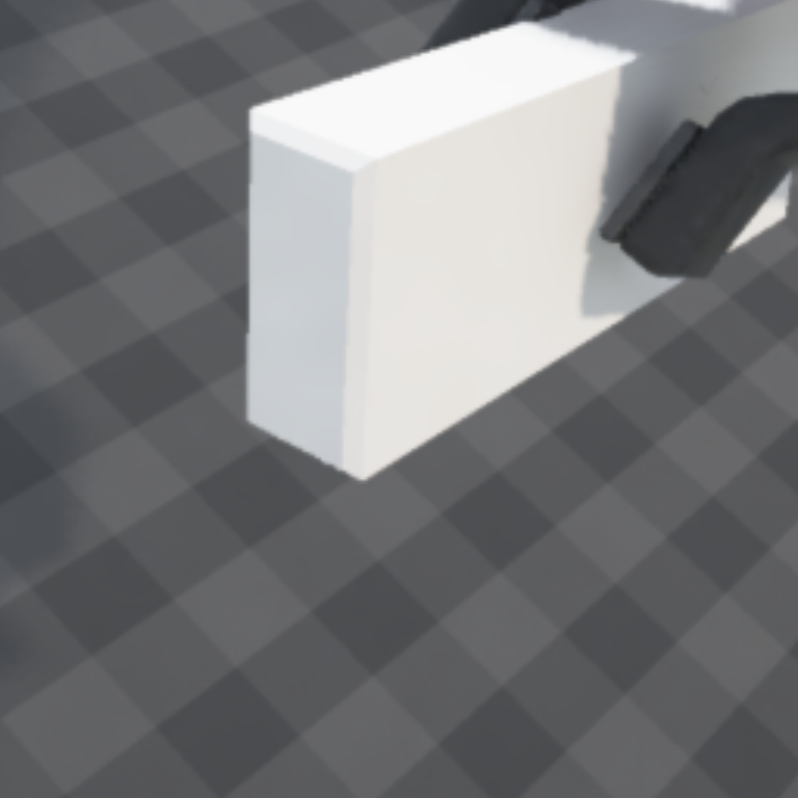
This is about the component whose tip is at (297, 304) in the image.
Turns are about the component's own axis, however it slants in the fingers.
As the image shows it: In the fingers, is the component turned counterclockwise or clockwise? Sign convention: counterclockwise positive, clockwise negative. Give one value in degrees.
+21.2

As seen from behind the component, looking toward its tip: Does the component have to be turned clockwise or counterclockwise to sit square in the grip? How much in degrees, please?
21.2° counterclockwise
